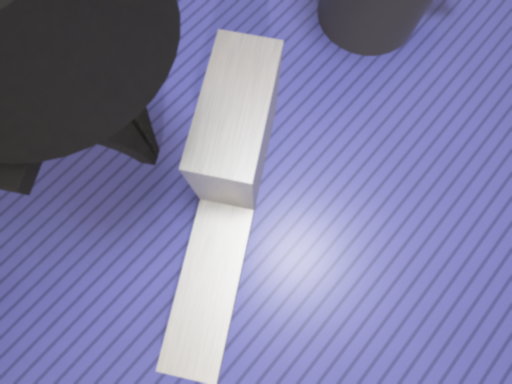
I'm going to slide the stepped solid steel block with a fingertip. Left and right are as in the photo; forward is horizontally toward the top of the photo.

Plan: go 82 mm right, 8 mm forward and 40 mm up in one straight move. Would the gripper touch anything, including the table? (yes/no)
yes
